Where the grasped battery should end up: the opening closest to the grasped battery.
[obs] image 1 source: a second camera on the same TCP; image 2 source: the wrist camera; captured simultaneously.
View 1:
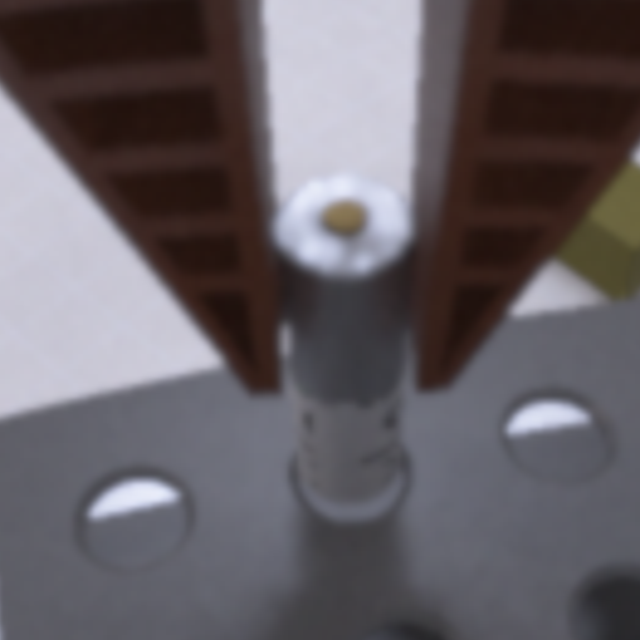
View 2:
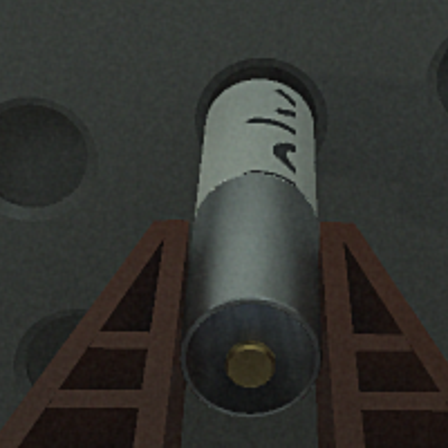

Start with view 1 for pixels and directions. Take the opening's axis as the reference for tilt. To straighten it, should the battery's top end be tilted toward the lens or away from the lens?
Away from the lens, 6 degrees.

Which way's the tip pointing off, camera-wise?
Away from the camera.

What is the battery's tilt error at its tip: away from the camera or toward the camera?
The tip is off by 6° away from the camera.
